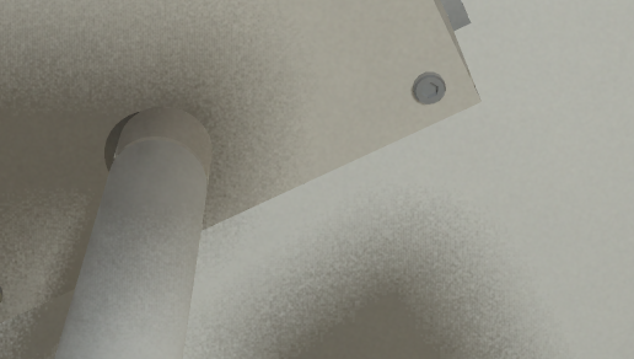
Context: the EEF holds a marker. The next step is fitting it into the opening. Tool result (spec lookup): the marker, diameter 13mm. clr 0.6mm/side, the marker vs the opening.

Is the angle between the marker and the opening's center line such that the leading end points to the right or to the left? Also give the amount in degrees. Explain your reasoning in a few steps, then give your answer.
Leading end at (166, 145)
30 mm back along its center line: (140, 261)
If it were straight, that would be at (150, 259)
The difference has a component of 9.3 px to the left
At about 8.51 px/mm, that's 9.3 / 8.51 = 1.1 mm
Its tail end leans asin(1.1 / 30) = 2° that way, so its leading end points to the right
Answer: Right, 2 degrees

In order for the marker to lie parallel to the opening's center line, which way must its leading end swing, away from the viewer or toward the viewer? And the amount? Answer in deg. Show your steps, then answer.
If it were straight, the marker would be seen about 27° from end-on
It's seen about 28° from end-on
Its tail end leans 28 - 27 = 1° away from the viewer, so its leading end points toward the viewer
Answer: Away, 1 degree

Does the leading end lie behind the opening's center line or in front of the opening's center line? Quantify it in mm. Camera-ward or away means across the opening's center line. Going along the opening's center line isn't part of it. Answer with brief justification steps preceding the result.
Leading end at (166, 145), opening at (154, 155)
Gap along the axis ≈ 1.5 mm
Pushed straight in, it lands at (166, 141)
Its miss has a component of 16.3 px toward the viewer
Scale that way ≈ 6.35 px/mm
Offset = 16.3 / 6.35 = 2.6 mm
Answer: In front, 2.6 mm

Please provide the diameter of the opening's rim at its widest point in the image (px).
101 px

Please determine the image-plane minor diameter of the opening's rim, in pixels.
89 px

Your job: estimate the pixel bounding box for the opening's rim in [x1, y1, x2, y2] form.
[104, 110, 204, 199]

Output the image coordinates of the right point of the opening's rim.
(204, 163)

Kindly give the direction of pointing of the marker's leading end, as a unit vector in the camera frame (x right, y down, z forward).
[0.04, -0.51, 0.86]
